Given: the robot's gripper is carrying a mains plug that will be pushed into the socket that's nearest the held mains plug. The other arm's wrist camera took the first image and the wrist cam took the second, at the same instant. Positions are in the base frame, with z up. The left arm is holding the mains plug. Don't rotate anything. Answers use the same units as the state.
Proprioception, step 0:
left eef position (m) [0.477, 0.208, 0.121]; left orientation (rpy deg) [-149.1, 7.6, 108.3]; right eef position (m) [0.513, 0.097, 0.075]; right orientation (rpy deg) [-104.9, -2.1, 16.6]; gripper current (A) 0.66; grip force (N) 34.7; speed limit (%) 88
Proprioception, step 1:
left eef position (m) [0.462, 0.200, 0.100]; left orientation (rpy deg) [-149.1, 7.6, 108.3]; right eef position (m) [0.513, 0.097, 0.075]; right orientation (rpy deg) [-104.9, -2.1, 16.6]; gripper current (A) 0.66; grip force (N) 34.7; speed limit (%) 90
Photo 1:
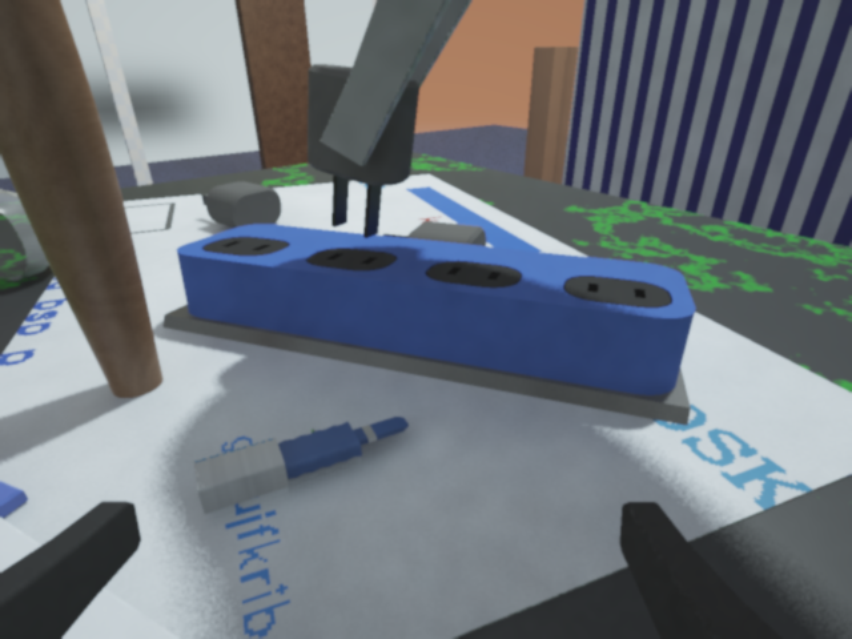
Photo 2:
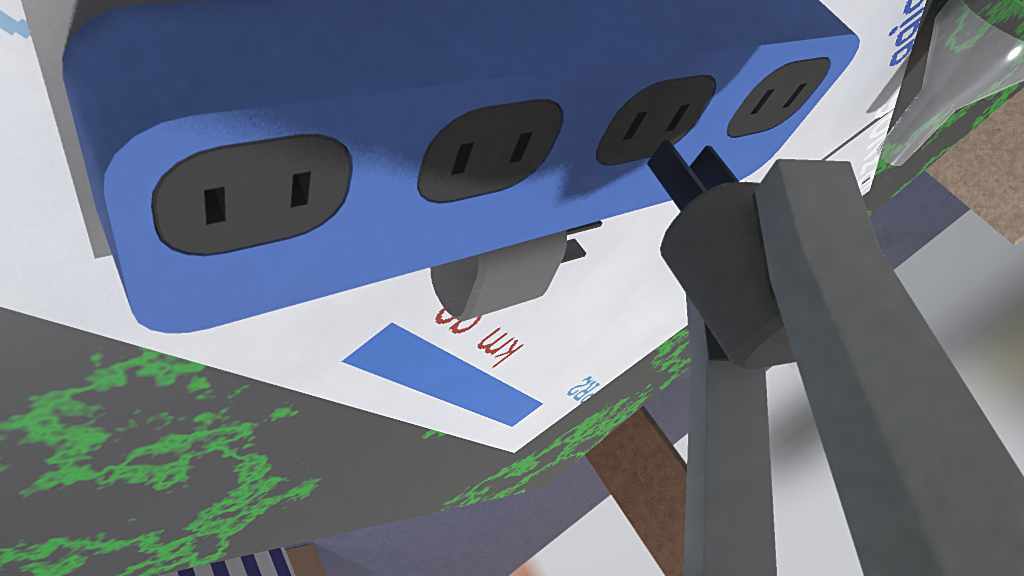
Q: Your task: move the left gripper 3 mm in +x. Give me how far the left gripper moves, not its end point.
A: [0.003, 0.000, 0.000]
